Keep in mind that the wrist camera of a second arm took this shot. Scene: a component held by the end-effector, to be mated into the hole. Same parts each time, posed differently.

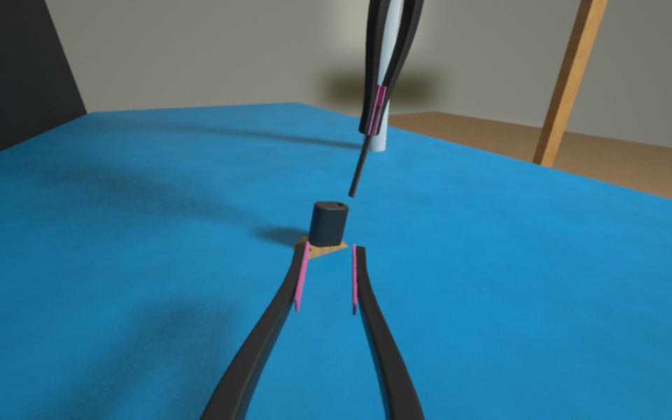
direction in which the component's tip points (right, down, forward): [-0.27, 0.92, 0.28]

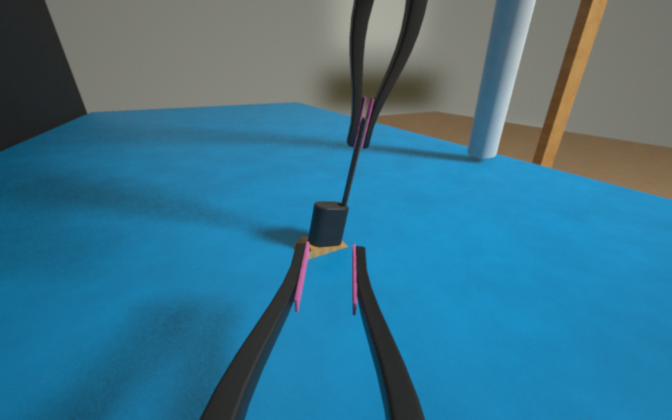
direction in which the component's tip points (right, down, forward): [-0.19, 0.84, 0.50]

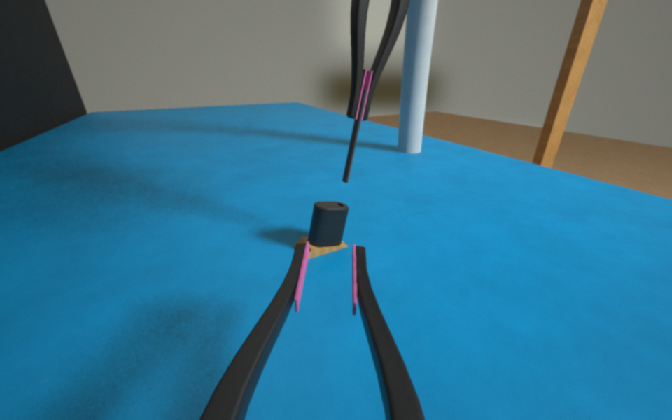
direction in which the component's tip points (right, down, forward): [-0.19, 0.92, 0.33]
